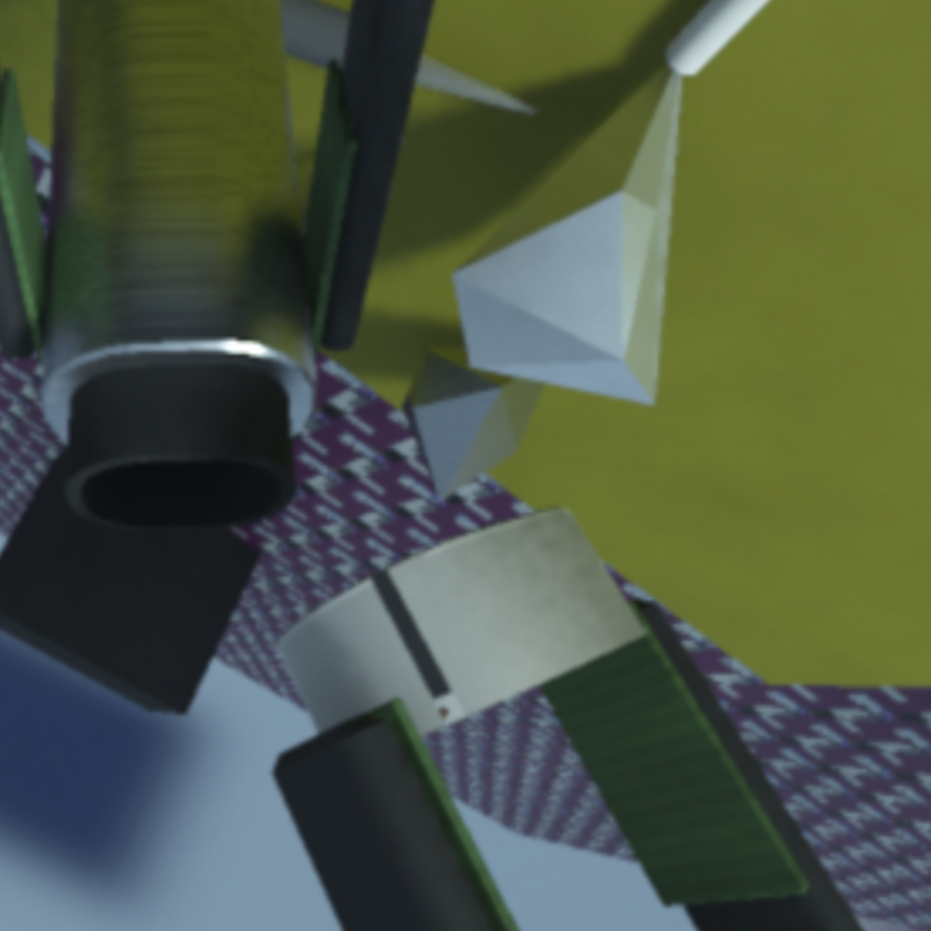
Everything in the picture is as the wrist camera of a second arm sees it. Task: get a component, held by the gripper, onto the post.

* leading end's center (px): (419, 579)
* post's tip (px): (181, 496)
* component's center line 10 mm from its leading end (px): (464, 662)
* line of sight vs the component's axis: 82°
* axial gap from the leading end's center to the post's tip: 15 mm
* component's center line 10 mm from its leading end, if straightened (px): (431, 669)
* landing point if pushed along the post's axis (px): (403, 454)

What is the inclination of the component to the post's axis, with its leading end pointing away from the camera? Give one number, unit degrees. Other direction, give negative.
-5

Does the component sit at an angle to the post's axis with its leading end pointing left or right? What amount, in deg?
left, 21°

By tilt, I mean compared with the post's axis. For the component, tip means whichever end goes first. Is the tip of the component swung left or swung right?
It's swung left.

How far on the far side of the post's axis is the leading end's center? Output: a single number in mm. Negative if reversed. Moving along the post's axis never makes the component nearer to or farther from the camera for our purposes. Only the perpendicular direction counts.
-6

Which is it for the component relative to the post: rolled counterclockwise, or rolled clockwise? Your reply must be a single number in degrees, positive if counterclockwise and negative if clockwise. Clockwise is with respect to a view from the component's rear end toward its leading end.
-25

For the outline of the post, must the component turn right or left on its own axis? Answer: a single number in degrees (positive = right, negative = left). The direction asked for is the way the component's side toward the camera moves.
-25
